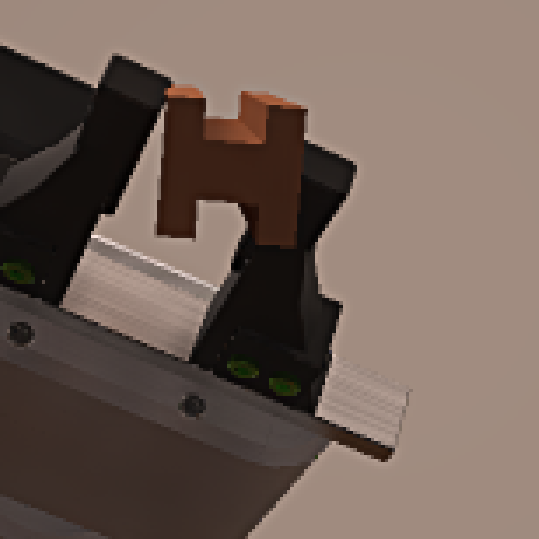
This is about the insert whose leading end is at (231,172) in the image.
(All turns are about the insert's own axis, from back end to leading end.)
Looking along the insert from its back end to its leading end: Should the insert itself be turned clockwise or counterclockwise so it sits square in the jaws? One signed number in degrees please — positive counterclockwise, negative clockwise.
19
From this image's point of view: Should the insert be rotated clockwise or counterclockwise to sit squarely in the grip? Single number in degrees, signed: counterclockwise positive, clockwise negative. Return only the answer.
-19
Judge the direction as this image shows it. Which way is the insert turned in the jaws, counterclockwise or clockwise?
Counterclockwise
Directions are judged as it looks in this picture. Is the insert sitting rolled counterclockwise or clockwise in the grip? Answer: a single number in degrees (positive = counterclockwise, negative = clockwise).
19
